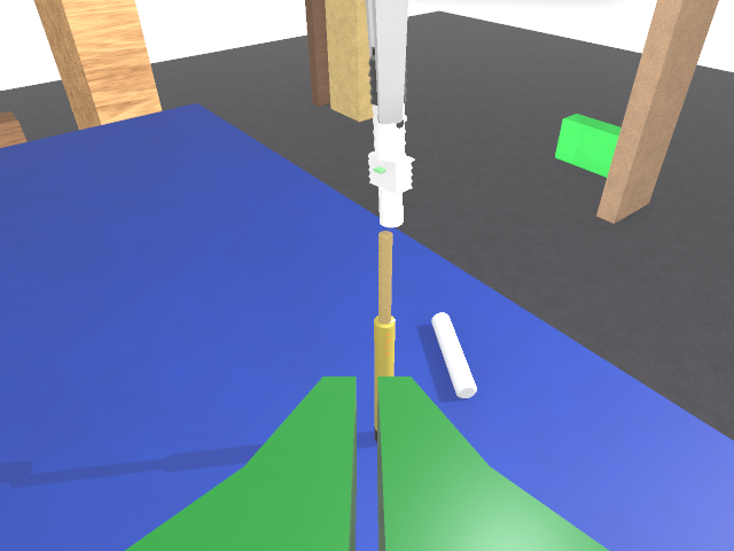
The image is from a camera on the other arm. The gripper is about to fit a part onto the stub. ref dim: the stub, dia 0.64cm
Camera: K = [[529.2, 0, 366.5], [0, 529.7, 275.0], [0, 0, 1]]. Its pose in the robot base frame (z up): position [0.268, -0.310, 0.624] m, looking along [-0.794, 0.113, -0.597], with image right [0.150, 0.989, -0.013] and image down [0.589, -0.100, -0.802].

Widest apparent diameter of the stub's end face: 14 px
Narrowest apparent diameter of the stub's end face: 8 px
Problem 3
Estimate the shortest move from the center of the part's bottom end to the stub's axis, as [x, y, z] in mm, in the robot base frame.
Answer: [5.1, -3.6, 0.0]
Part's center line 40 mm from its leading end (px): x=389, y=135
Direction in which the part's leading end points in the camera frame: [0.05, 0.83, 0.56]
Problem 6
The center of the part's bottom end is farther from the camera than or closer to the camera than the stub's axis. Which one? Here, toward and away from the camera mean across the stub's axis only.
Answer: Farther
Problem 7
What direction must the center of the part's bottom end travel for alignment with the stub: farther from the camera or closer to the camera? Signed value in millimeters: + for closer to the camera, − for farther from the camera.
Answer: 6
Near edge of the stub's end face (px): x=385, y=238
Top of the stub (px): x=385, y=234
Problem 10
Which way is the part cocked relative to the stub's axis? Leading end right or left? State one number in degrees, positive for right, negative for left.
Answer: 2
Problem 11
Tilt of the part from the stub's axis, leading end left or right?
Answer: Right
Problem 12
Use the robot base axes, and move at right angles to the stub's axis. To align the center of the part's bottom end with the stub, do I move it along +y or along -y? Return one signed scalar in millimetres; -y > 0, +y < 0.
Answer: 4
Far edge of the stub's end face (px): x=385, y=230
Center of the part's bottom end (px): x=391, y=222
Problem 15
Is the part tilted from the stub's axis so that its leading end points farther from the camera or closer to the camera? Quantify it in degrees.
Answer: Closer, 3°
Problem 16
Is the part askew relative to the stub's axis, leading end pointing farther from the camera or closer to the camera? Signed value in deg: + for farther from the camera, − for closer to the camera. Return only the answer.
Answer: -3
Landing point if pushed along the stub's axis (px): x=391, y=227
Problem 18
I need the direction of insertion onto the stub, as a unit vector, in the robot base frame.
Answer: [0.00, 0.00, -1.00]
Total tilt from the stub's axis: 3°
